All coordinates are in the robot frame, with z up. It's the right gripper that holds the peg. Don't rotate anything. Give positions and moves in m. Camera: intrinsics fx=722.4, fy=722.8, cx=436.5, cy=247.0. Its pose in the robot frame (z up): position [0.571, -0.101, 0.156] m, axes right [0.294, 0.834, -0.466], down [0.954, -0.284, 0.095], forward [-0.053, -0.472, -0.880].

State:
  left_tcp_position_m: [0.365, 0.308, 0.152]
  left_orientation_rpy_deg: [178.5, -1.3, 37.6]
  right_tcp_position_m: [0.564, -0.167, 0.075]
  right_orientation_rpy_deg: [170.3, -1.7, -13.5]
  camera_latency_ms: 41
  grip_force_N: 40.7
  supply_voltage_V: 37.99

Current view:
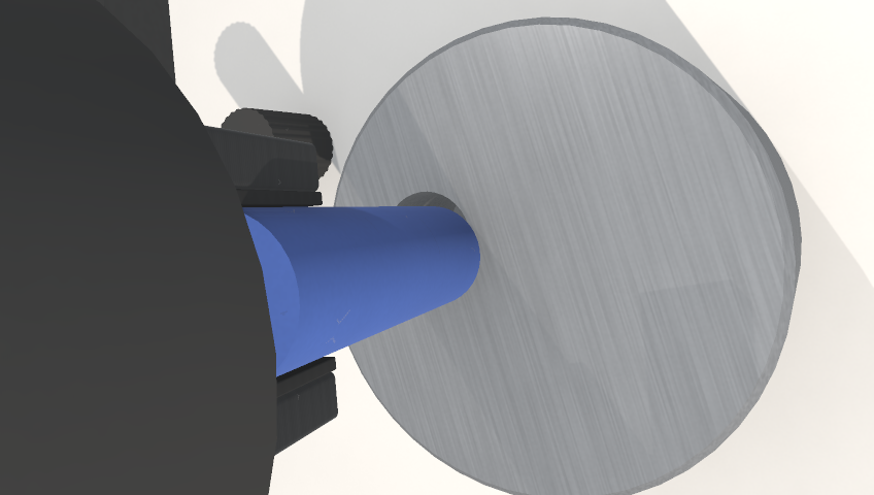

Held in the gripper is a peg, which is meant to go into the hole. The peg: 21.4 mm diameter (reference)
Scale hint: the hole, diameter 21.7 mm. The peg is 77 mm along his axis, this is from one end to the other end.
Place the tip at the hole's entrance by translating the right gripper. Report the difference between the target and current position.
[-0.004, -0.002, -0.004]
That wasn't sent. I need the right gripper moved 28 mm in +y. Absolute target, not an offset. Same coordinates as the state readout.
[0.564, -0.139, 0.075]
